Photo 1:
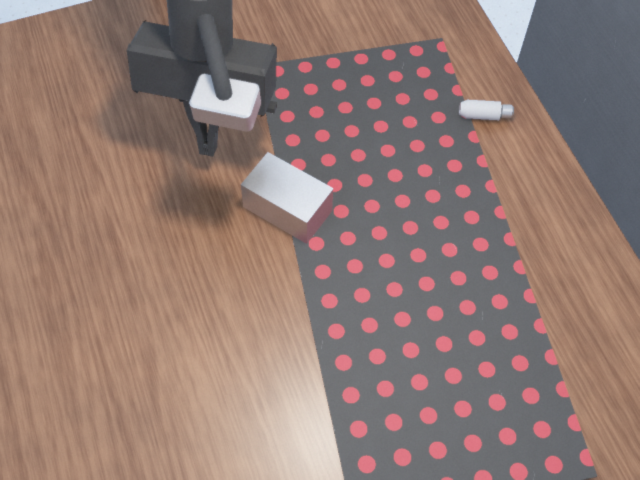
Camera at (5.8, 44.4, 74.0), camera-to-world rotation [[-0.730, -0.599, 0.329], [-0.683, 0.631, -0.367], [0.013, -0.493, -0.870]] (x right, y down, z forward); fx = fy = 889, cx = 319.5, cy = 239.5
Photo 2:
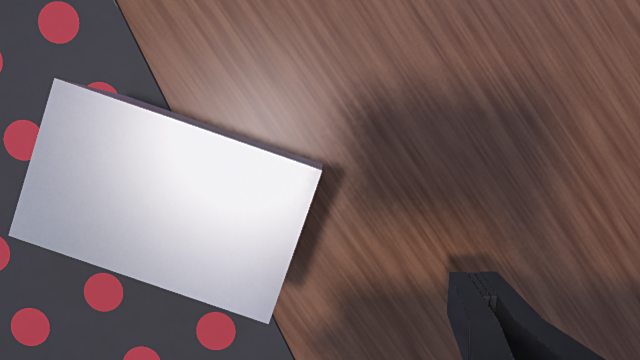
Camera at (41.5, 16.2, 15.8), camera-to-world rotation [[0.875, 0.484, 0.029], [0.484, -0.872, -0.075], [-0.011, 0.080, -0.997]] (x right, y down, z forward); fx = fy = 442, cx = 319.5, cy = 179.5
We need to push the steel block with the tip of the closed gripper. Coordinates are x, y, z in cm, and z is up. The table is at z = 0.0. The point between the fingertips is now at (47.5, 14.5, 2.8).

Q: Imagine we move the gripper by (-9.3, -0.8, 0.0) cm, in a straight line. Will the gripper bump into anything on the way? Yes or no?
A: Yes

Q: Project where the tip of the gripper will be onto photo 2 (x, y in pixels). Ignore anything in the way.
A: (184, 166)

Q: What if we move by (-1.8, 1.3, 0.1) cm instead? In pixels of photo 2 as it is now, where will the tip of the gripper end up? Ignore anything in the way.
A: (444, 227)
